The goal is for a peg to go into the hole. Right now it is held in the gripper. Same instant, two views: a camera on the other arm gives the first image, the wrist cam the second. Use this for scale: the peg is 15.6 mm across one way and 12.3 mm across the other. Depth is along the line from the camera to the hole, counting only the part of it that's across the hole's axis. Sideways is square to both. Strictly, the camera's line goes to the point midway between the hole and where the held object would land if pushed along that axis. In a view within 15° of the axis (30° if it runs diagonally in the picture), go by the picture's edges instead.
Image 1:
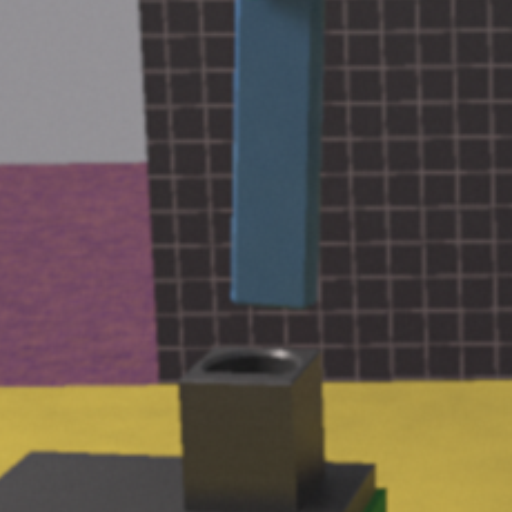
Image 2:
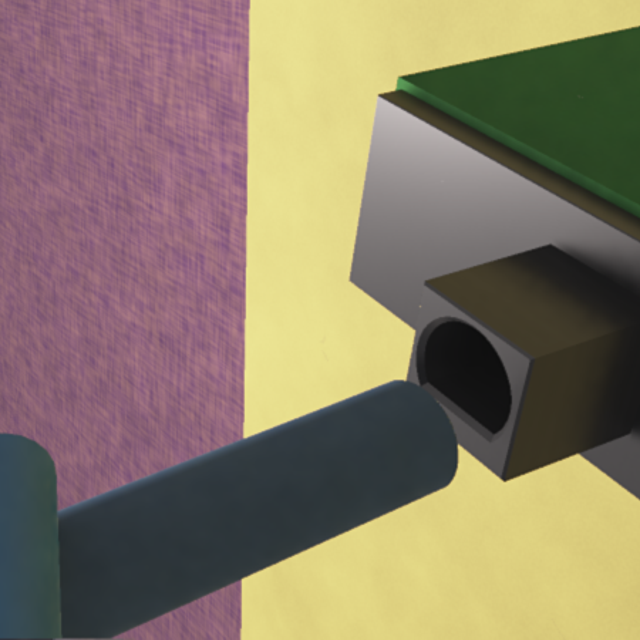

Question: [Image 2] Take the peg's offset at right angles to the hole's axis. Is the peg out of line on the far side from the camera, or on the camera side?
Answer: On the camera side, 3 mm.

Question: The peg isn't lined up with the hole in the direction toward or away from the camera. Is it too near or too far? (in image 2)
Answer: Too near

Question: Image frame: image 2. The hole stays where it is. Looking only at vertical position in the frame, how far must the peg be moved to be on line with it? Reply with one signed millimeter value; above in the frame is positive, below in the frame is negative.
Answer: +5 mm

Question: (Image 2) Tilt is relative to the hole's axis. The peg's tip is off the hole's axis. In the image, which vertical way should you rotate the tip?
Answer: Down

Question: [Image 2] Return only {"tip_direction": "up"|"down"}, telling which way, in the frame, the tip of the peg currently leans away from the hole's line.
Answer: {"tip_direction": "up"}

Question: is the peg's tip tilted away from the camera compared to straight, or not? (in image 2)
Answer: yes

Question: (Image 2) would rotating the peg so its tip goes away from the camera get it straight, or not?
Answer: no

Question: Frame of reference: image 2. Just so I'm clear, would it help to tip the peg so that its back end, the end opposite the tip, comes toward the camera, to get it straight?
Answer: No
